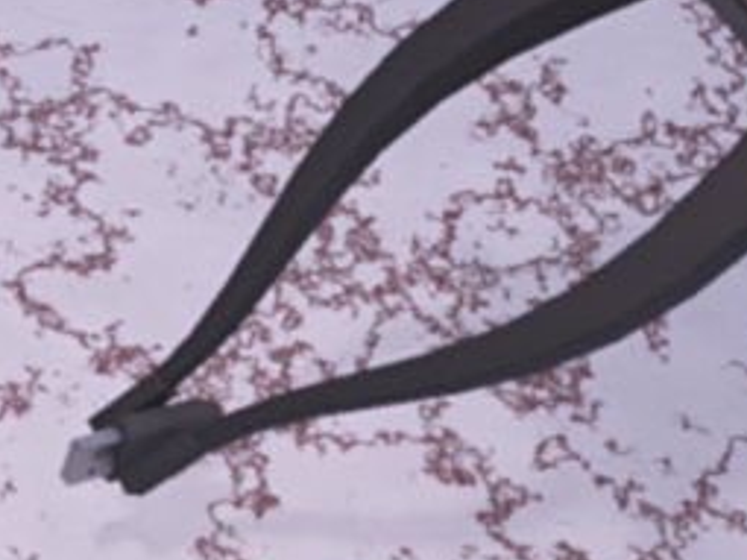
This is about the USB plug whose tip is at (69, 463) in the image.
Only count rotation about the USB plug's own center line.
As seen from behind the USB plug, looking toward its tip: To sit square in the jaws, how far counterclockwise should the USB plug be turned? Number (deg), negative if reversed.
16.5

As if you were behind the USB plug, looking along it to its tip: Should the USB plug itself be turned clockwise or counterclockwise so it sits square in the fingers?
Counterclockwise

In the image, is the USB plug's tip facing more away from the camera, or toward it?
Toward
